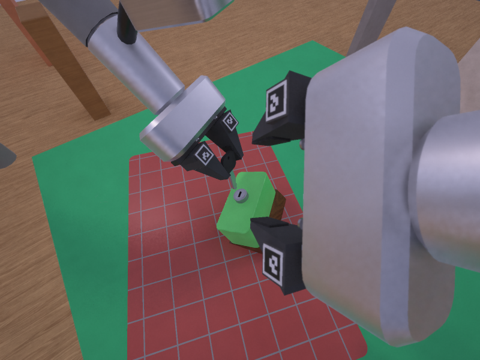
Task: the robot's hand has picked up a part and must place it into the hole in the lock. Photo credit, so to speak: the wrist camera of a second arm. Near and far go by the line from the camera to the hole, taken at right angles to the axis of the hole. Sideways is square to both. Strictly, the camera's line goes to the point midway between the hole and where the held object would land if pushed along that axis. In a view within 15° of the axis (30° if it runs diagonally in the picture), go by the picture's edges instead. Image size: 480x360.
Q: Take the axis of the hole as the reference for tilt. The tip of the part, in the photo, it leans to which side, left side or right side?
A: left
